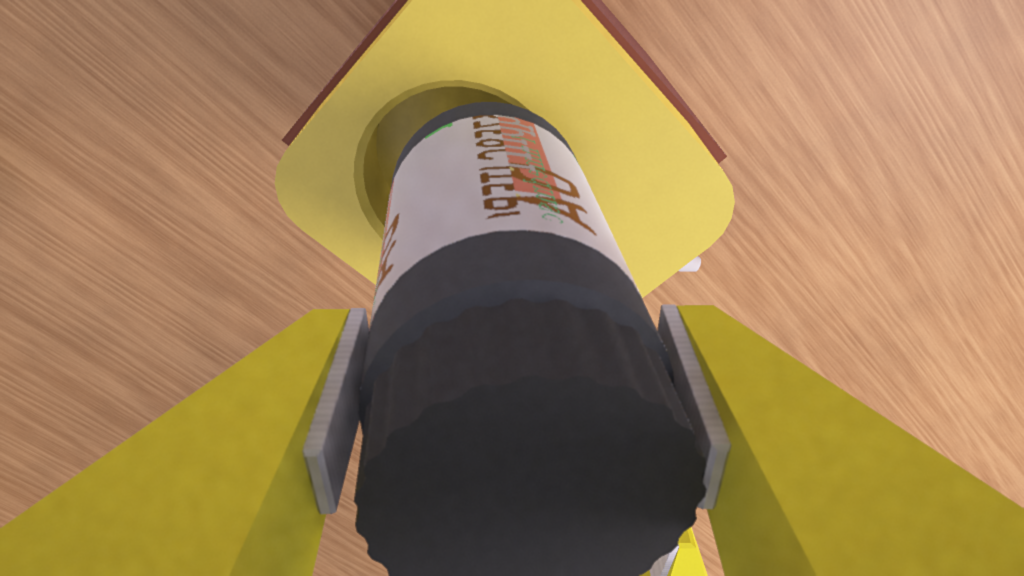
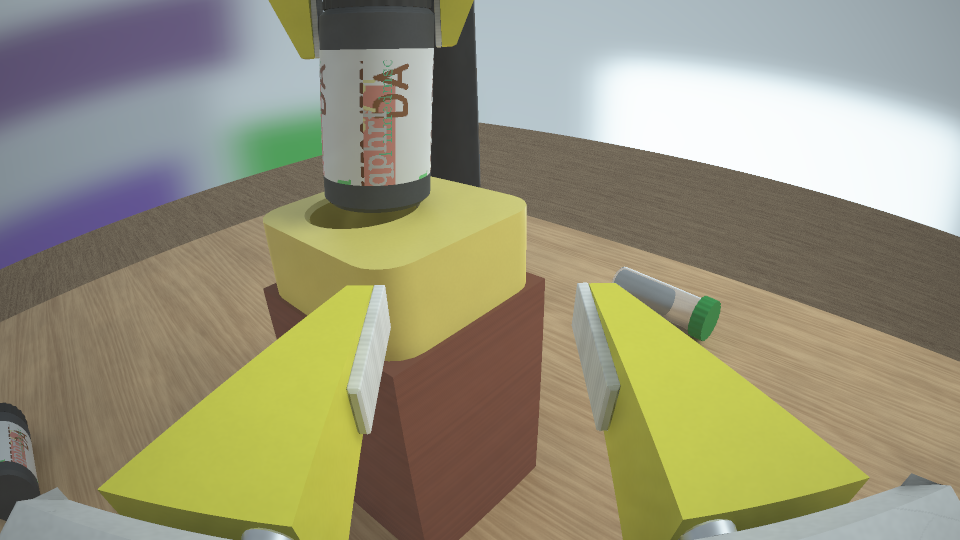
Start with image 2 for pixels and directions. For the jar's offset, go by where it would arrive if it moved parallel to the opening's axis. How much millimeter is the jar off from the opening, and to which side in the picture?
5.9 mm to the right
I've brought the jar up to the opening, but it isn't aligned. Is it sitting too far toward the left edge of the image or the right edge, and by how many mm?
The right edge, 5.9 mm
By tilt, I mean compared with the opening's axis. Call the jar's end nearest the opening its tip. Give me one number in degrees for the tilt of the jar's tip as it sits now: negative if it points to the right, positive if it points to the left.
+5°
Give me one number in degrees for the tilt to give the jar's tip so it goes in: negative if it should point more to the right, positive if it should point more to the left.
-5°
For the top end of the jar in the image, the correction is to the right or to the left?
left
